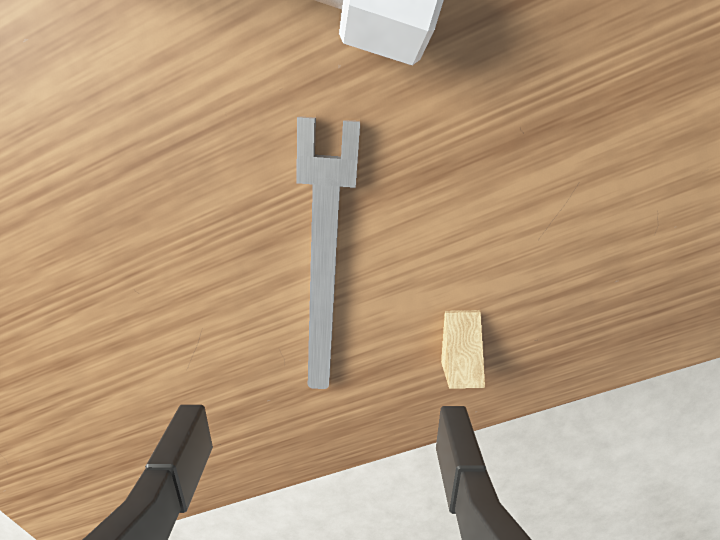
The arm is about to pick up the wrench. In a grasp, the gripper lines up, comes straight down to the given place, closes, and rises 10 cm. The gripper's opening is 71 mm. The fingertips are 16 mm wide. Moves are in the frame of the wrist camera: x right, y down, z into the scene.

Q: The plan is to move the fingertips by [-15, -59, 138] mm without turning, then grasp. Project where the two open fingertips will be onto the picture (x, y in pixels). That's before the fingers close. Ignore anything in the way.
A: [267, 254] and [374, 255]

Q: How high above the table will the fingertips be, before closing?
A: 3 mm

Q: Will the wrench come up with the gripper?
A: Yes
